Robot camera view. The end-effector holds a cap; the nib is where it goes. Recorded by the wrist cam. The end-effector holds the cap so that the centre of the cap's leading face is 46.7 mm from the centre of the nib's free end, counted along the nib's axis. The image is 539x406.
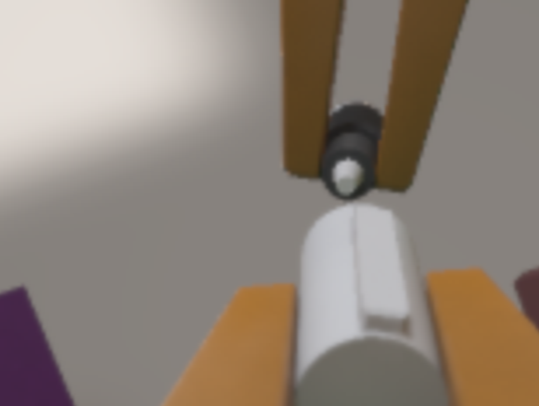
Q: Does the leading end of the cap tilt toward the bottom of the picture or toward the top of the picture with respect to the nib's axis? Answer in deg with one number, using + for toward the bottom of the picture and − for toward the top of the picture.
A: -5.6
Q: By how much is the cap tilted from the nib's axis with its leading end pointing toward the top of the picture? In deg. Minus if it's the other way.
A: 5.6
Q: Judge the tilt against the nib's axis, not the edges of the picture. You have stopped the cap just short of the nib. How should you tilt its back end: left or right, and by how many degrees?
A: Left, 3.2°
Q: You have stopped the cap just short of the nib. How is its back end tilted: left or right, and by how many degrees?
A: Right, 3.2°
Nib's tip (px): (345, 185)
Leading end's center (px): (358, 258)
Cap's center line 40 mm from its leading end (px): (370, 395)
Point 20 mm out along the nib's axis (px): (340, 209)
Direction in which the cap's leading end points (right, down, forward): [-0.05, -0.40, 0.92]
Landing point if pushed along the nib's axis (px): (366, 190)
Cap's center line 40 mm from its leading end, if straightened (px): (347, 359)
